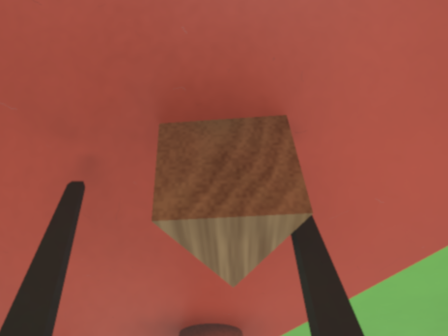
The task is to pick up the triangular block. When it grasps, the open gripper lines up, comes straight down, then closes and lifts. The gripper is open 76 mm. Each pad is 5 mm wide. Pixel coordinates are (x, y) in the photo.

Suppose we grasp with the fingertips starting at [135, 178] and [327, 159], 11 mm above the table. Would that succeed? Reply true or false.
true
